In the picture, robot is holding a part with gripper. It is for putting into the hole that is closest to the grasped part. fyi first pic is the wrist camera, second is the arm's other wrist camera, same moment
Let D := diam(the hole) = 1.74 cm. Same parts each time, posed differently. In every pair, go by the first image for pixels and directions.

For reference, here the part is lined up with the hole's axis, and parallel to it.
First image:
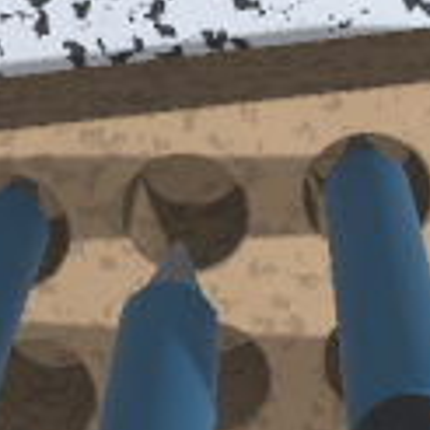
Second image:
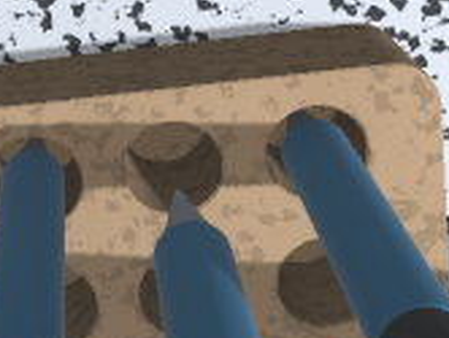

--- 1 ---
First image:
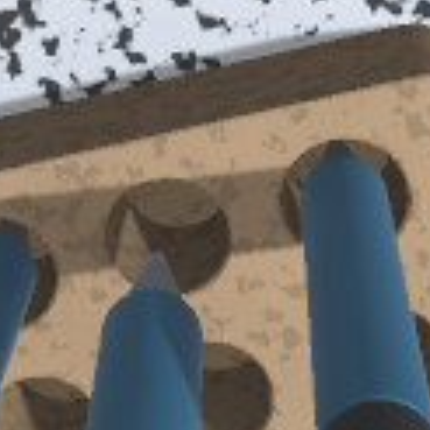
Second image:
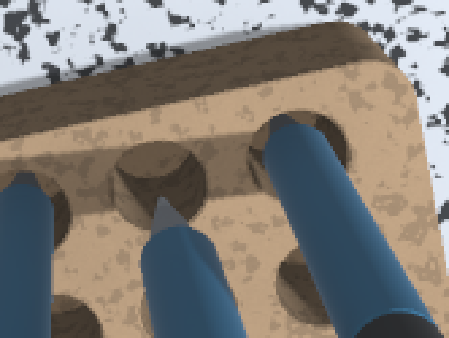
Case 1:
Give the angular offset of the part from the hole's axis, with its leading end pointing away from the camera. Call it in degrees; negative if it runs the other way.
1
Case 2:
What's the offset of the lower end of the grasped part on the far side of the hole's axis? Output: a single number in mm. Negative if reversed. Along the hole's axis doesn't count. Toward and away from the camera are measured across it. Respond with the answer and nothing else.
-2.5
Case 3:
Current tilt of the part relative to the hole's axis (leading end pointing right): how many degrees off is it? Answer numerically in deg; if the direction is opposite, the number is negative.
-2
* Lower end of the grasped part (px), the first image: x=158, y=254
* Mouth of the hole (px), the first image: x=166, y=239
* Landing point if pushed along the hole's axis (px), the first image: x=164, y=222
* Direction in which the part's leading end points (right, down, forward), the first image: [0.04, -0.25, 0.97]
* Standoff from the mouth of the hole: 11.6 mm

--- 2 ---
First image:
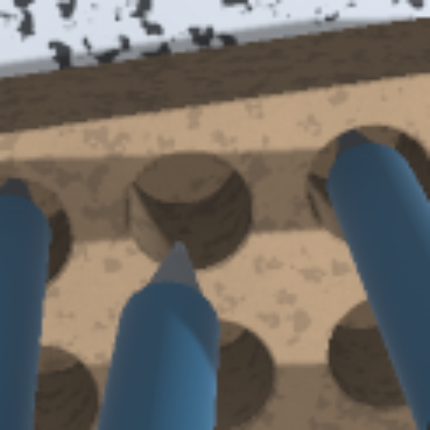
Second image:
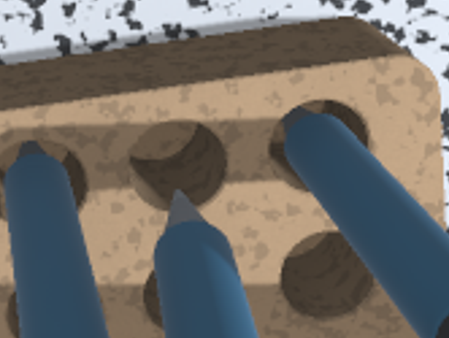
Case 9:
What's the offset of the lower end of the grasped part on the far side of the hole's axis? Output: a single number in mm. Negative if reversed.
0.7
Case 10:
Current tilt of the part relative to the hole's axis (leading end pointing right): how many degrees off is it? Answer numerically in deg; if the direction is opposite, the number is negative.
5
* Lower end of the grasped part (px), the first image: x=180, y=245
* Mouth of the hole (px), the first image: x=188, y=213
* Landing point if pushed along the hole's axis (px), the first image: x=177, y=219
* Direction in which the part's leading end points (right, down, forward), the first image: [0.07, -0.27, 0.96]
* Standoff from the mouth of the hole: 9.3 mm

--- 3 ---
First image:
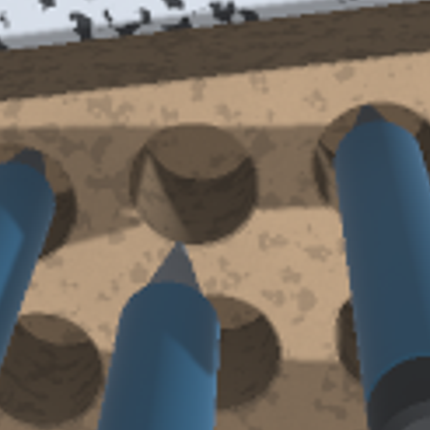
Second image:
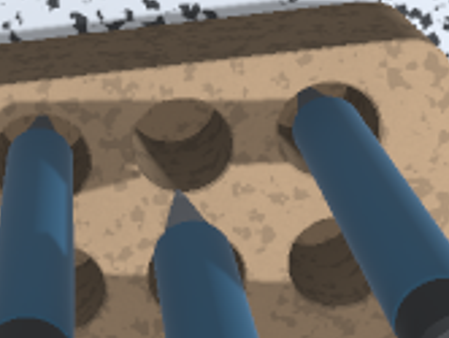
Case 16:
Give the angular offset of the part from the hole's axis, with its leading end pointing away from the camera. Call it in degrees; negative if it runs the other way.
0
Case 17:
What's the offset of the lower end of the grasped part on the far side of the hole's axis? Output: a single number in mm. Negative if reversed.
5.0
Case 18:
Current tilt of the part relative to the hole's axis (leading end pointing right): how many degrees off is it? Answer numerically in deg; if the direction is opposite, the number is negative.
0
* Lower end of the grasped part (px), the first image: x=180, y=245
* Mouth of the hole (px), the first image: x=192, y=186
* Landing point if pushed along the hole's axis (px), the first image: x=183, y=220
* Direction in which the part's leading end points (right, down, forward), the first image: [0.07, -0.27, 0.96]
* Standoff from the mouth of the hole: 8.9 mm
